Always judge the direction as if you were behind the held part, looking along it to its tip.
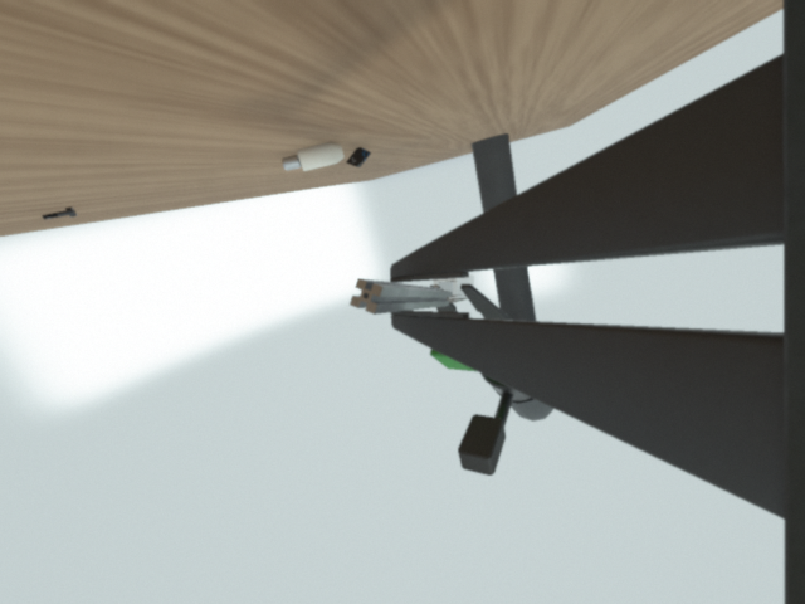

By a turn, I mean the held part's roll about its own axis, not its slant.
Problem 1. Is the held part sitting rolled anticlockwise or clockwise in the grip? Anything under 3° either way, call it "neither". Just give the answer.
Clockwise
